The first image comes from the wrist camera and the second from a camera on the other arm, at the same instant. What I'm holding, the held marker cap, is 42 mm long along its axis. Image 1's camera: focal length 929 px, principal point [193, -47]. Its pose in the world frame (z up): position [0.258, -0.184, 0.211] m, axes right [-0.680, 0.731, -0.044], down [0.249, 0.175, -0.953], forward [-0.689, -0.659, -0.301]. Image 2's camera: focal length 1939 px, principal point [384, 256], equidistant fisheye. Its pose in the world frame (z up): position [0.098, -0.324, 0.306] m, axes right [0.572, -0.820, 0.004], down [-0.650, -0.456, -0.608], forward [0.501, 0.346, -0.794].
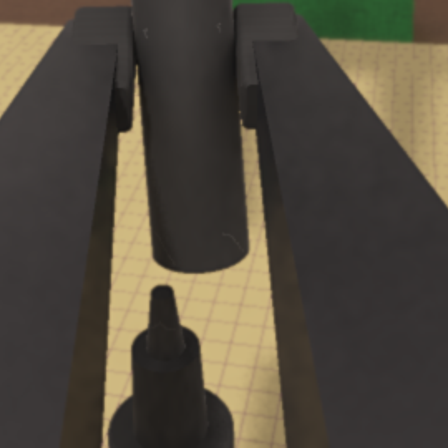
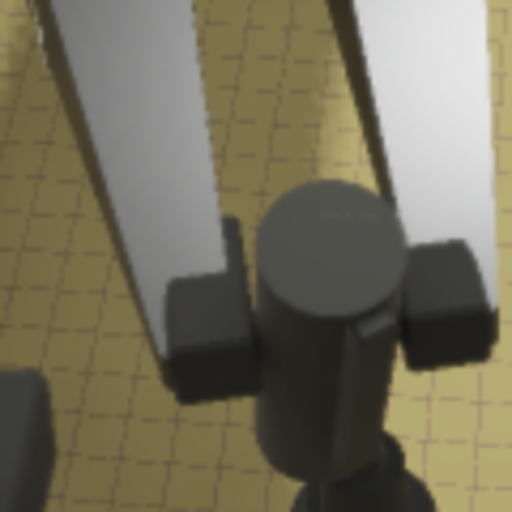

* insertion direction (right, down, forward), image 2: [0.00, 0.61, 0.79]
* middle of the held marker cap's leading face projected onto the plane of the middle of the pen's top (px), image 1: [202, 276]
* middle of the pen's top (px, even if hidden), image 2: [363, 417]
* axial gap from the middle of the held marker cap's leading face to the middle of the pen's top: 3.7 mm
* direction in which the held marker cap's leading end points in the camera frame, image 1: [0.07, 0.99, 0.10]
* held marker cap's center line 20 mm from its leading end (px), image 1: [189, 104]
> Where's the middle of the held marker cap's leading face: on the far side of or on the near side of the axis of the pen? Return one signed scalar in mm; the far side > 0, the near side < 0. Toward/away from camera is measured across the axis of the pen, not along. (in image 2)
-3.4
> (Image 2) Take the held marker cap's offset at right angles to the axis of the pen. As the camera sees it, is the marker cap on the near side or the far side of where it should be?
the near side
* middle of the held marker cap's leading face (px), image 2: [316, 426]
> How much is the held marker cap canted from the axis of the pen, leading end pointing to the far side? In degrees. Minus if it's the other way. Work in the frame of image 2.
11
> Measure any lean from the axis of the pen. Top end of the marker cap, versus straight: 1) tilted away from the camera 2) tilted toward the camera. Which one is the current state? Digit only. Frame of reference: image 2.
2
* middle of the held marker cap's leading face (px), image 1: [201, 252]
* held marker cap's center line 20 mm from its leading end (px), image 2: [322, 350]
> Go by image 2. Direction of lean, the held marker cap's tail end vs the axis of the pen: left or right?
right
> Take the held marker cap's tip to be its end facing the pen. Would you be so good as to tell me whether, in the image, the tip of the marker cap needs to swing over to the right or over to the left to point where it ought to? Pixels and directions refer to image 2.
It needs to swing 3° over to the right.
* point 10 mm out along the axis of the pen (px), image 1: [157, 225]
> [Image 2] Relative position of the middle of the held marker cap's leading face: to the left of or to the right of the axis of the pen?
left
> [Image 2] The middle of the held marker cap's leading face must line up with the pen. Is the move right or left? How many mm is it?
4.9 mm right
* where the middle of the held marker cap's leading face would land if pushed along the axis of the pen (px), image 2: [317, 445]
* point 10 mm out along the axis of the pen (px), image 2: [362, 364]
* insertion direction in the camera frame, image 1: [0.04, 0.95, 0.30]
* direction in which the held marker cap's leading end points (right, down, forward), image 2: [-0.06, 0.44, 0.90]
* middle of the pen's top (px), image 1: [162, 291]
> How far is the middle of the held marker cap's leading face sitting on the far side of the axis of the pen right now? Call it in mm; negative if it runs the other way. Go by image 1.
2.6
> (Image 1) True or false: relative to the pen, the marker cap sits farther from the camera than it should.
True
